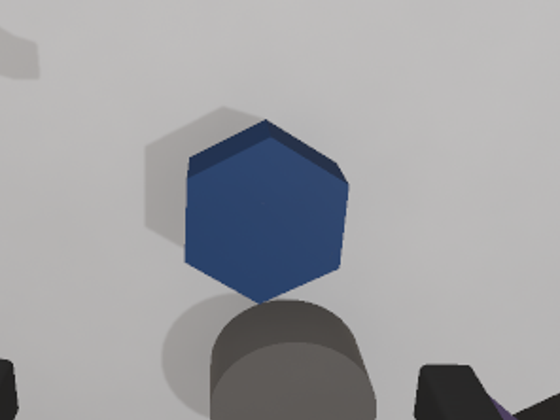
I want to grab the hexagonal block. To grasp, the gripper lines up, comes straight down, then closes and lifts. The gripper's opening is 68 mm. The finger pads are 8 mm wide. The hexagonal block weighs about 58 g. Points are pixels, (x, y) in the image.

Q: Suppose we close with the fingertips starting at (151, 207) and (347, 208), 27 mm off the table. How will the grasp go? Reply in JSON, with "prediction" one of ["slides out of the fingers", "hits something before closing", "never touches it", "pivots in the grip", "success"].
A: {"prediction": "never touches it"}
